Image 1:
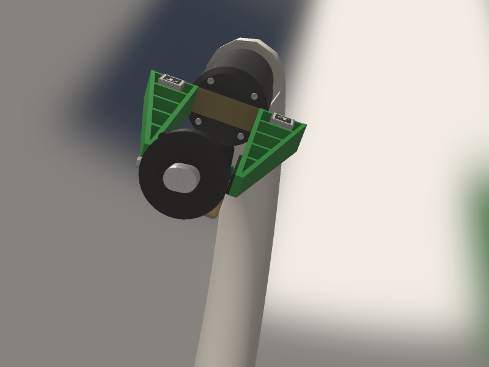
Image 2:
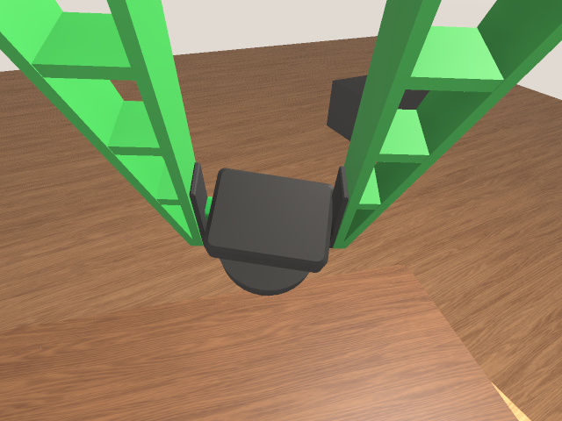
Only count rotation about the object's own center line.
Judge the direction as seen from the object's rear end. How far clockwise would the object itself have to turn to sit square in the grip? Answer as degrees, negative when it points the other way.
-7

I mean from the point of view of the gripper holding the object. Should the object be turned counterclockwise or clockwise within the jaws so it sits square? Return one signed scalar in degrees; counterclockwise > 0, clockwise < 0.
7

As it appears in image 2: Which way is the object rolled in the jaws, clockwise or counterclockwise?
Clockwise
